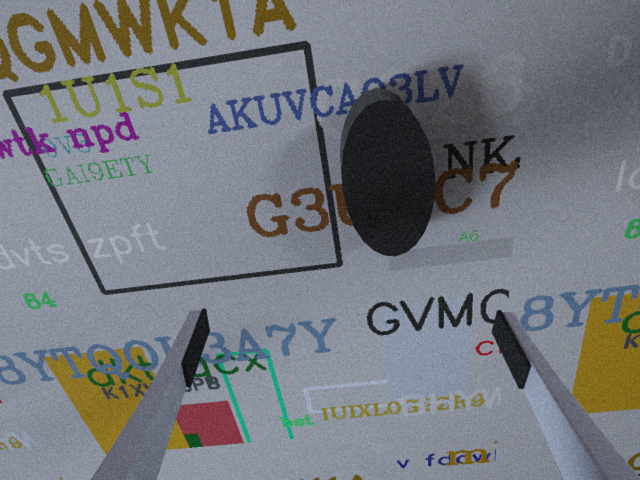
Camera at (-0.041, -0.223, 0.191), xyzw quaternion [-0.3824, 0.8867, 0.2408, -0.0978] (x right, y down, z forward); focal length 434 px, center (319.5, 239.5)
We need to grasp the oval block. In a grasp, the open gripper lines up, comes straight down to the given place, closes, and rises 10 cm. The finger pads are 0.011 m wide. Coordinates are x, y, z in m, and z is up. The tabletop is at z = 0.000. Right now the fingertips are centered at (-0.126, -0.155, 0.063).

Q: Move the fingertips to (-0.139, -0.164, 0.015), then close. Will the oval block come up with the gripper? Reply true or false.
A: false

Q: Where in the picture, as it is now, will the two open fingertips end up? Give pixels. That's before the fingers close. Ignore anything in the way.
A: (264, 256) and (490, 257)

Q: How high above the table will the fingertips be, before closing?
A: 0.015 m
